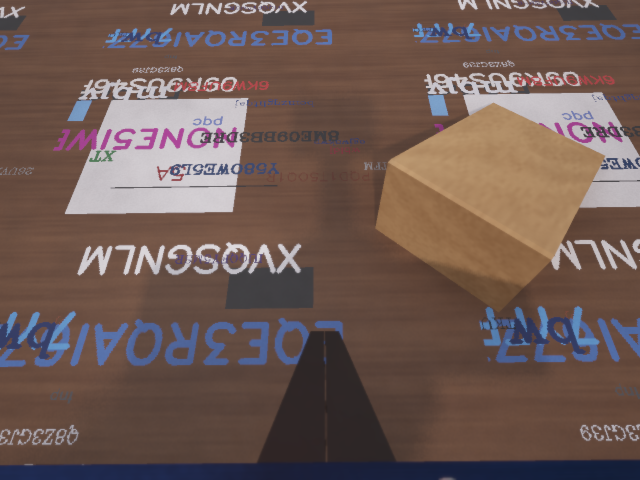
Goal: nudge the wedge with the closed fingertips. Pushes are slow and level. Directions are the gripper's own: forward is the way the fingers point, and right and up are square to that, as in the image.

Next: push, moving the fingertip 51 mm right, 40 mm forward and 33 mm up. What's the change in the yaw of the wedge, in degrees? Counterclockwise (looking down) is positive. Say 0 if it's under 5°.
0
